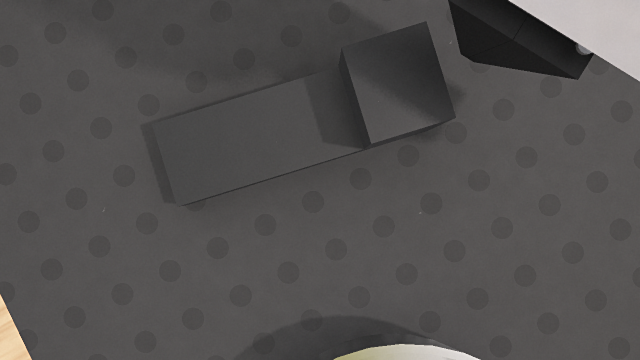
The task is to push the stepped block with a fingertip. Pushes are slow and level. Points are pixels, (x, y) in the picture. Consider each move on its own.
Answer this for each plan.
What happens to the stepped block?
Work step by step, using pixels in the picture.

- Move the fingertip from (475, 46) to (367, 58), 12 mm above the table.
Center of mass: (324, 116)
Looking along the push, its line passes 25 mm right of the center of mass.
Pushing on the right turns it counterclockwise.
Answer: It slides, and turns counterclockwise by about 20° (seen from above).

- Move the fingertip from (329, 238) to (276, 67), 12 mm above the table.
Center of mass: (324, 116)
Looking along the push, its line passes 15 mm left of the center of mass.
Pushing on the left turns it clockwise.
Answer: It slides, and turns clockwise by about 50° (seen from above).
